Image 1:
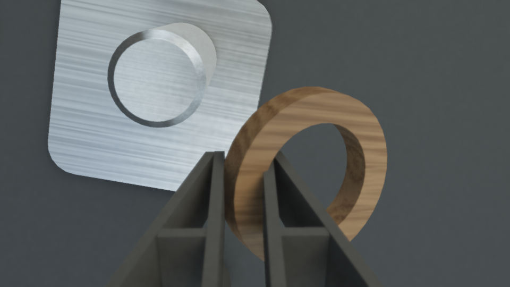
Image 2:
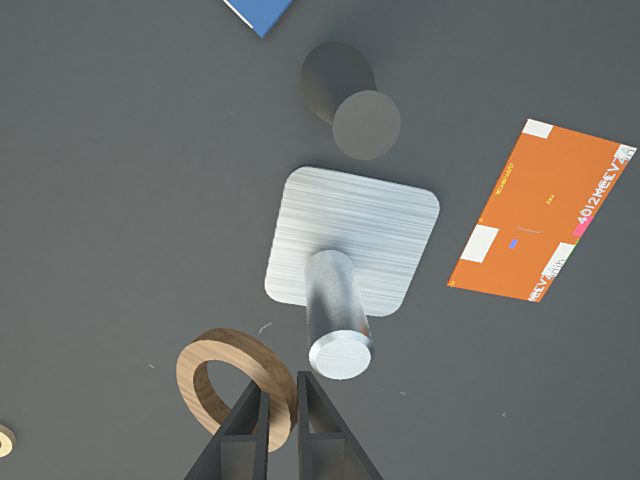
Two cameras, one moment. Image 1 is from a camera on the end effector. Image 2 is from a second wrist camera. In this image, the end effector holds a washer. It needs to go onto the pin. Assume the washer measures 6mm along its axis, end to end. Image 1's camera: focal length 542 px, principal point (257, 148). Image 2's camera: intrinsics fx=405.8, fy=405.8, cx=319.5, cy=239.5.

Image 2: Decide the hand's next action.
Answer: Tilt the washer's back end 28 degrees right and 7 degrees away from the camera, pivoting on its leading end. Shift the washer 31.1 mm right and 17.1 mm away from the camera. Then push it straight on.
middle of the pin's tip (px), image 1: (155, 80)
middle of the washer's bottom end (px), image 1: (299, 173)
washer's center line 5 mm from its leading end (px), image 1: (313, 182)
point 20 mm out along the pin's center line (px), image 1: (140, 94)
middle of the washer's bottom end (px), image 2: (242, 384)
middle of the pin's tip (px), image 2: (342, 359)
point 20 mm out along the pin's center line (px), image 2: (350, 407)
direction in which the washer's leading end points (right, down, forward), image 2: [0.41, -0.35, 0.84]
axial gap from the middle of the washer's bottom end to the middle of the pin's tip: 23.7 mm
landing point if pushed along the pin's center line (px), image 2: (249, 326)
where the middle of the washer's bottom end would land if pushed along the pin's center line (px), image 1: (289, 144)
